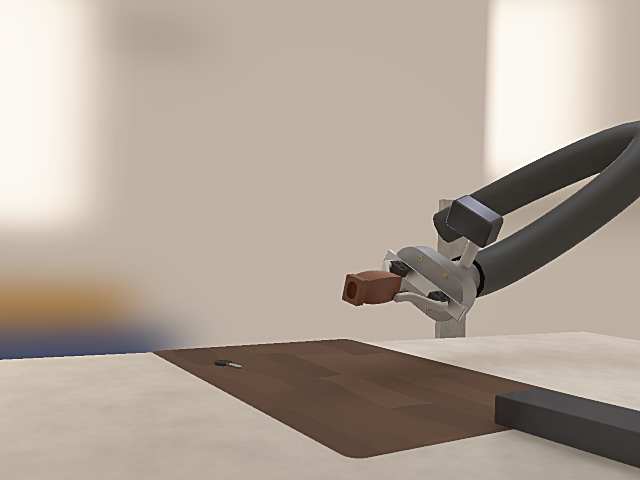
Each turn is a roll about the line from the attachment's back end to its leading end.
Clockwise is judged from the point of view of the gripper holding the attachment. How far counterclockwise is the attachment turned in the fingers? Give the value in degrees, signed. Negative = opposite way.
-17

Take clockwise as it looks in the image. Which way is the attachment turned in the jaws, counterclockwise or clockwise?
Counterclockwise
